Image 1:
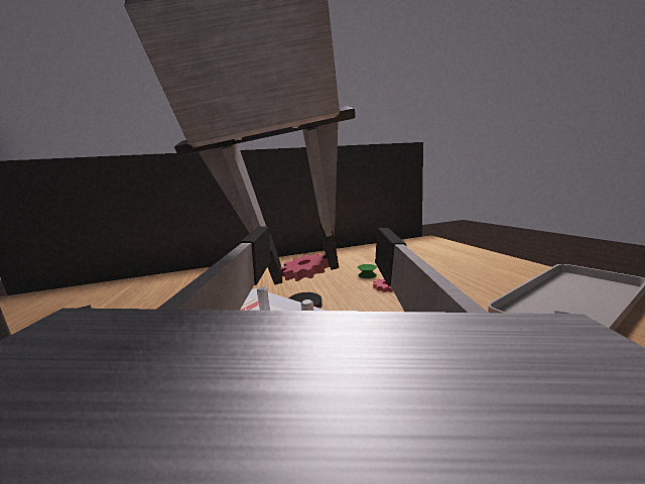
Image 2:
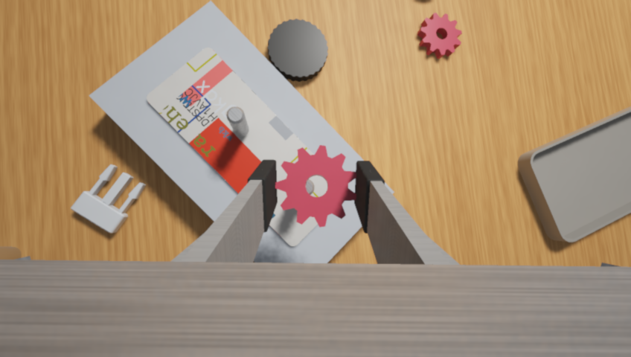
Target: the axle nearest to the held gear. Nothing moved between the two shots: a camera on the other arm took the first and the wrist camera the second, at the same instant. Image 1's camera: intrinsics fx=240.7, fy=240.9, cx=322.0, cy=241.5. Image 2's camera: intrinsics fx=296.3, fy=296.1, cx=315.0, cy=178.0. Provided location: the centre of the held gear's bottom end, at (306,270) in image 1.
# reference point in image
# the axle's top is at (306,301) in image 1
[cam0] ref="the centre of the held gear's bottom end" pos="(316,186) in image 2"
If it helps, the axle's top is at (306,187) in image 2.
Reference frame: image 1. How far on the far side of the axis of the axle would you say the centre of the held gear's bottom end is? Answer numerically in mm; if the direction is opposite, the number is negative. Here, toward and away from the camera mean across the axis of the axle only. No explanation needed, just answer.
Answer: -1
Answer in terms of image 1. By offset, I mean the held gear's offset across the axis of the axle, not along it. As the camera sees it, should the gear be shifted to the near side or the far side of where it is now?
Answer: the far side
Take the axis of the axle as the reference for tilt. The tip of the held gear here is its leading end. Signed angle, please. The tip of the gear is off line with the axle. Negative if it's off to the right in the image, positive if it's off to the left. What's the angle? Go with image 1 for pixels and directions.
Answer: -8°
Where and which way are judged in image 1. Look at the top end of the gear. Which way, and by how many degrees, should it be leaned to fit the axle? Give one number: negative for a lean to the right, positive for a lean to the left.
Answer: -8°
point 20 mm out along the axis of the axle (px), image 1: (304,282)
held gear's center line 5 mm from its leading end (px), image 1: (304,265)
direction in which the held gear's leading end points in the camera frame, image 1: [0.22, 0.94, 0.25]
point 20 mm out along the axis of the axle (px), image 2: (309,185)
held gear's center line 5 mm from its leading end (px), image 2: (316,185)
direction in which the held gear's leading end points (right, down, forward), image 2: [0.00, 0.08, 1.00]
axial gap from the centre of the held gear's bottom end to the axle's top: 33 mm
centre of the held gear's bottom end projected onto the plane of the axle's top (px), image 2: (309,189)
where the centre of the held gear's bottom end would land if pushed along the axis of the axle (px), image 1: (309,302)
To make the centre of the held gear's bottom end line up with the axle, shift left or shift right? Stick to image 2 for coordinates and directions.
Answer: left
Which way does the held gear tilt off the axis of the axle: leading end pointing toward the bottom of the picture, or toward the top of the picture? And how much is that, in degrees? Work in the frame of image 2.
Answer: 1° up
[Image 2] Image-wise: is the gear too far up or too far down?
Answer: Too far down
